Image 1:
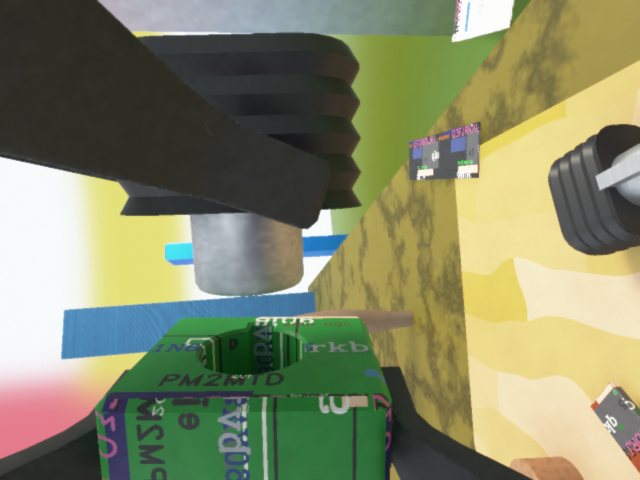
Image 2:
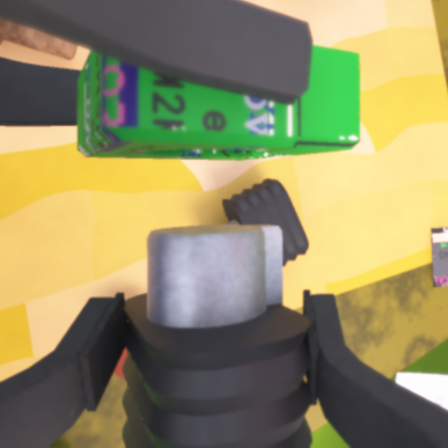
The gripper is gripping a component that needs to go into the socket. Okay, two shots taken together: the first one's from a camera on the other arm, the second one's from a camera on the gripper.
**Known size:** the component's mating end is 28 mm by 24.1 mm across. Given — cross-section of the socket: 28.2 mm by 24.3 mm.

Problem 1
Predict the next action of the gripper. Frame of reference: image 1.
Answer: It's lined up and straight, so guide it straight in.
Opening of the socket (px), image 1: [253, 347]
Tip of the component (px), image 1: [251, 281]
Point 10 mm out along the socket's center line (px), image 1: [252, 306]
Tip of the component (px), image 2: [207, 229]
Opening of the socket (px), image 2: [207, 153]
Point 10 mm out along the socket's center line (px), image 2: [207, 201]
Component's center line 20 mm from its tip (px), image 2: [208, 326]
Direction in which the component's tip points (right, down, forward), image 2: [-0.02, -1.00, 0.05]
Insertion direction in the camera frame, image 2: [0.00, -1.00, 0.02]
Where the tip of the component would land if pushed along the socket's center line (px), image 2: [207, 153]
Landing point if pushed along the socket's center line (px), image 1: [253, 347]
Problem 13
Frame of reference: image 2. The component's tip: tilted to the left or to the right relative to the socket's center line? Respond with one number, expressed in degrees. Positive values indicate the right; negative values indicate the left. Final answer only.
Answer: -1
